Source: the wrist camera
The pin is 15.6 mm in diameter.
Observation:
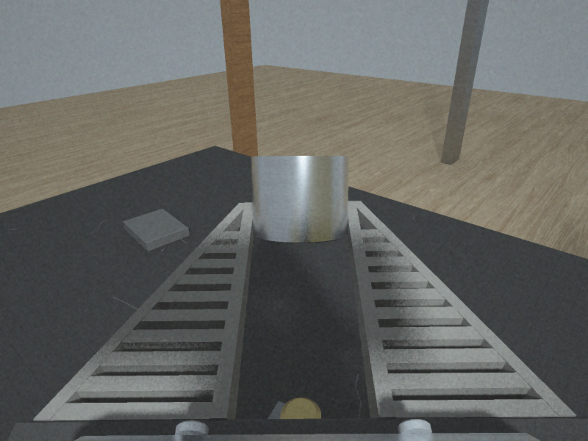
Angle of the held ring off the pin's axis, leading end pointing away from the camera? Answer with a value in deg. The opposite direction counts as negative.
-20
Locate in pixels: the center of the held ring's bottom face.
(300, 234)
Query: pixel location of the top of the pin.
(300, 411)
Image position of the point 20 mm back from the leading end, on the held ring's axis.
(300, 163)
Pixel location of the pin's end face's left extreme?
(285, 411)
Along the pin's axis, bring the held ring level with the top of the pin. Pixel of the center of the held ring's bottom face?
(301, 412)
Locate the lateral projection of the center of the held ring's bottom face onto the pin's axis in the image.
(299, 233)
